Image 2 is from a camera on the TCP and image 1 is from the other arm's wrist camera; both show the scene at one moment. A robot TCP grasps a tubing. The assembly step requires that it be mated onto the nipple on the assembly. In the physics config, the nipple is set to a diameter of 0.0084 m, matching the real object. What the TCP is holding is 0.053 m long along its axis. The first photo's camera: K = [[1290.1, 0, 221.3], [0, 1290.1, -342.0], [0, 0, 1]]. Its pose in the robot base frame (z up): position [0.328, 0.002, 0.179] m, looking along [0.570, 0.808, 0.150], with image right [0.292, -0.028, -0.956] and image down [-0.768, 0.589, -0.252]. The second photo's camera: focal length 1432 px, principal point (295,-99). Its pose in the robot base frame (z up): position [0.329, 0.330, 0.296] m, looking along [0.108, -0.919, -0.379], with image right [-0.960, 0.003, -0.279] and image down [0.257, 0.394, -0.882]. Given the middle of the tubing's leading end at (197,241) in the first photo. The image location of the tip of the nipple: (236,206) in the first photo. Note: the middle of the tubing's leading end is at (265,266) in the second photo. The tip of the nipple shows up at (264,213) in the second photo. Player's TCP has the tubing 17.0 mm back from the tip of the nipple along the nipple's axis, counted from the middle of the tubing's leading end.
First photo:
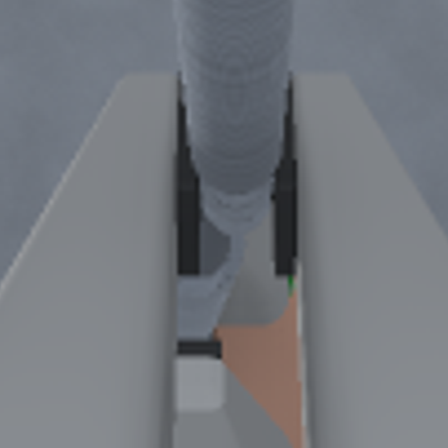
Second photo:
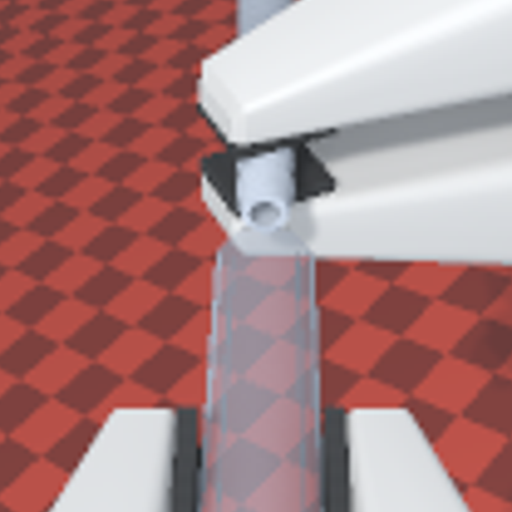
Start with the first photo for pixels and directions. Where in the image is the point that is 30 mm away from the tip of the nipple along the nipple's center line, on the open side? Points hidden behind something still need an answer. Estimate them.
(236,262)
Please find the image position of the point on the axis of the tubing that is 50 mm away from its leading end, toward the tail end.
(177,312)
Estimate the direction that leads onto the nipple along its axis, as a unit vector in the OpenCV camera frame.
[-0.01, -0.60, -0.80]
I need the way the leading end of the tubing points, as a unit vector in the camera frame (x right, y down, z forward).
[0.08, -0.59, -0.80]
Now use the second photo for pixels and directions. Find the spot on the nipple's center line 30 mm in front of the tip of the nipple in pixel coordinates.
(263,371)
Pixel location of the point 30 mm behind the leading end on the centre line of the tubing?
(262,432)
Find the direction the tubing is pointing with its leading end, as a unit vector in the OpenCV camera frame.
[-0.01, -0.35, 0.94]
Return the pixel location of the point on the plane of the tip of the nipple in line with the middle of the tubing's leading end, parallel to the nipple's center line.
(265,184)
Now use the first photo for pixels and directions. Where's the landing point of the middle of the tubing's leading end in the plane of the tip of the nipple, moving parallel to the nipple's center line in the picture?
(194,207)
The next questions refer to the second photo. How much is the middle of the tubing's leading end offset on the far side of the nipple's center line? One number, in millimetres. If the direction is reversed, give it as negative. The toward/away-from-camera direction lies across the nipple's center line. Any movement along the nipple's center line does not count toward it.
-5.1
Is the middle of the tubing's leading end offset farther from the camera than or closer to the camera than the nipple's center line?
closer
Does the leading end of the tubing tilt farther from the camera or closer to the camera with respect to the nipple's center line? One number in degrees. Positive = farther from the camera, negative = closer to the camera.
5
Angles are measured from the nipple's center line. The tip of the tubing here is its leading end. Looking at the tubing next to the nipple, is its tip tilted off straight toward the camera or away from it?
Its tip is tilted off away from the camera.
